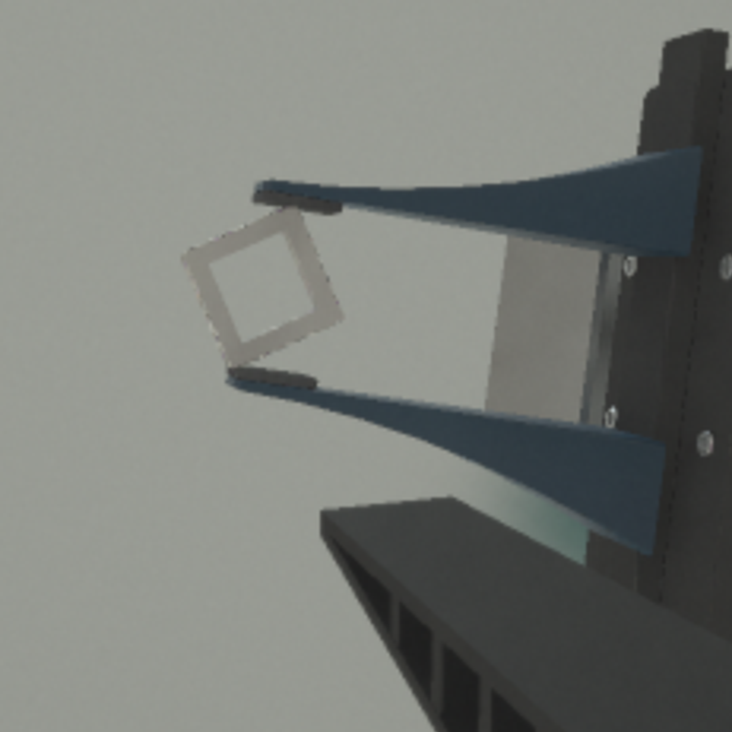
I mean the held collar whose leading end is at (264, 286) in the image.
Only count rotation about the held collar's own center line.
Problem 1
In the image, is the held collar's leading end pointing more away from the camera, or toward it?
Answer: toward
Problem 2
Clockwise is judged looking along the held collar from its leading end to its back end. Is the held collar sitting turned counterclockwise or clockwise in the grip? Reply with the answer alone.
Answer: counterclockwise
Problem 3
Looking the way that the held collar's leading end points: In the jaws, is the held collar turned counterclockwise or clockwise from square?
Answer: clockwise
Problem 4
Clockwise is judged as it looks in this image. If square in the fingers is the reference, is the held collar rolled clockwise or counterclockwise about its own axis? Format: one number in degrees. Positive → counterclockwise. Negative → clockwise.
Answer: 32.0
